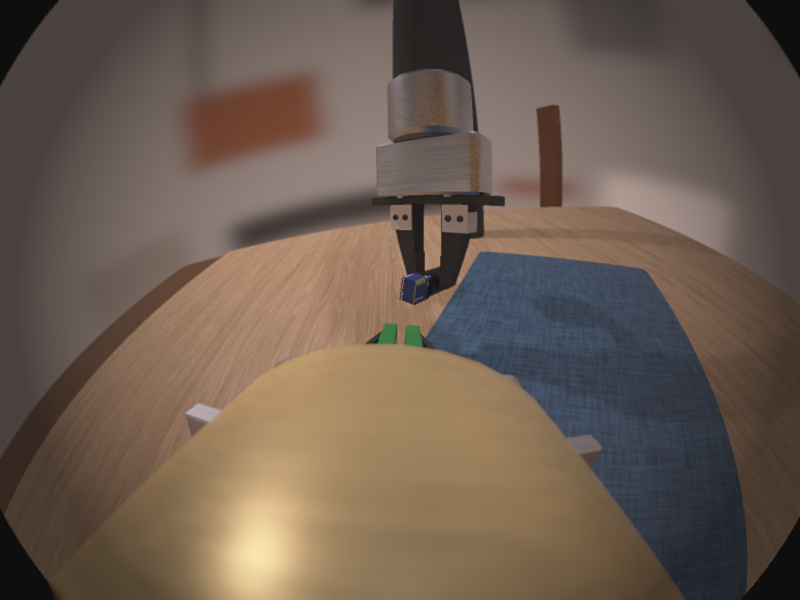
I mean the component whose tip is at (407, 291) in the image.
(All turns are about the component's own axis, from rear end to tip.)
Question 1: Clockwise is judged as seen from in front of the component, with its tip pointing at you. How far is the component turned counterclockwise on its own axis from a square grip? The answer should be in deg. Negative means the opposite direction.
-7

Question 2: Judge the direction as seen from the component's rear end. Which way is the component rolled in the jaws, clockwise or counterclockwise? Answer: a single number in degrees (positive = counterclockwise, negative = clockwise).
+7

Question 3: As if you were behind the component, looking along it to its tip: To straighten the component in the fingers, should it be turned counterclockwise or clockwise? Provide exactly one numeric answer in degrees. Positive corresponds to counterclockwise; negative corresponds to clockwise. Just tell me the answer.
-7

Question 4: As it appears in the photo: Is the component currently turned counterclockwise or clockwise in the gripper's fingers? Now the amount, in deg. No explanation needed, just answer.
7° clockwise

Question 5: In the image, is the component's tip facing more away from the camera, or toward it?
toward
